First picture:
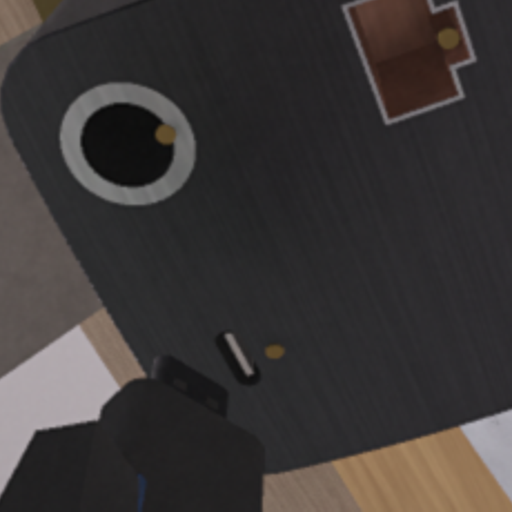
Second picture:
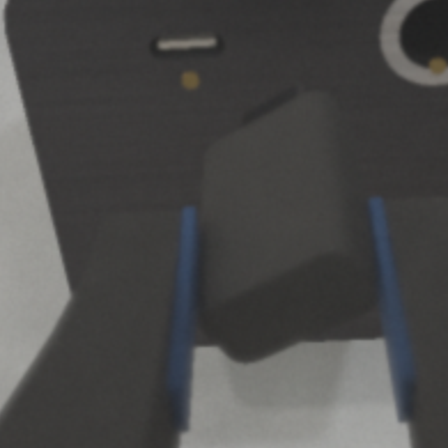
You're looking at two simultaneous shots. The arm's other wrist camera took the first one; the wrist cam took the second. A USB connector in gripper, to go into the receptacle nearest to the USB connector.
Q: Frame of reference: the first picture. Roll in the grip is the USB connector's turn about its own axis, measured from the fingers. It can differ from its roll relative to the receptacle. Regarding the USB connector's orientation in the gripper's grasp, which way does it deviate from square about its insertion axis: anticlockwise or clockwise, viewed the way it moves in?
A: Anticlockwise
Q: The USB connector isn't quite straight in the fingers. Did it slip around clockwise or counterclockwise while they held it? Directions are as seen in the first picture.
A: It slipped around counterclockwise, 30 degrees.
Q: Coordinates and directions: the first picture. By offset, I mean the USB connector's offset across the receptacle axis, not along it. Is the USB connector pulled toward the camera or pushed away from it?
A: pulled
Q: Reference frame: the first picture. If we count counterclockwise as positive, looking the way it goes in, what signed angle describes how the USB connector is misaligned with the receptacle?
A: 30°
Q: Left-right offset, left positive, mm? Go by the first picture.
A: 4.6 mm
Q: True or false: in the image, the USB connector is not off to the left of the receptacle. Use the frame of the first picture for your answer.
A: False
